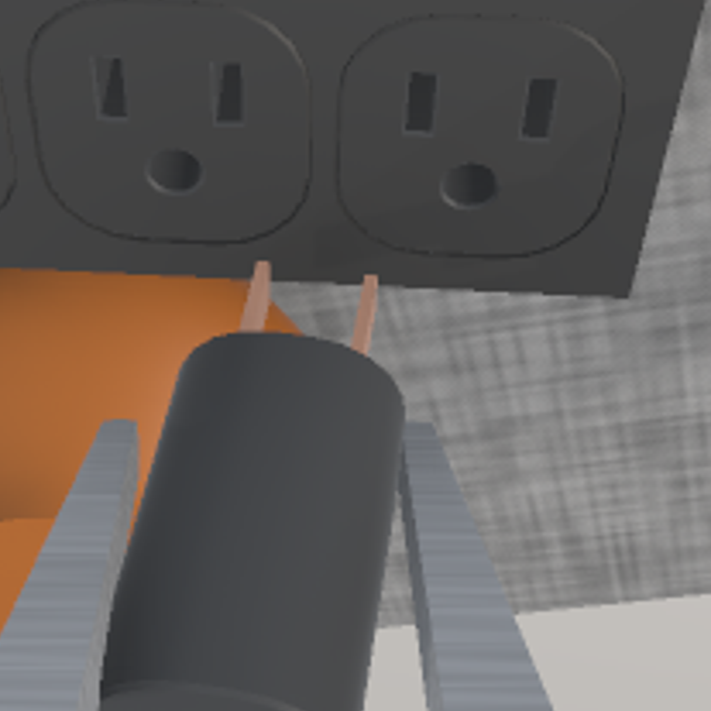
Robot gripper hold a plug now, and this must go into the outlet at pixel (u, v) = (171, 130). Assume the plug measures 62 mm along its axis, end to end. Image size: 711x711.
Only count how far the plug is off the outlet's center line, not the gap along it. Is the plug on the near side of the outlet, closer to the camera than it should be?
No
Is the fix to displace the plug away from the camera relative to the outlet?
No
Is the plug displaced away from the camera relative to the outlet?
Yes
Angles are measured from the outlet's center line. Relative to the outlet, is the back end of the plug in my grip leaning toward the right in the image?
No
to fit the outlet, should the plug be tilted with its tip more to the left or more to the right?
left
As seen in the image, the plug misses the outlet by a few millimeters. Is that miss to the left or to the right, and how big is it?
To the right, 19 mm
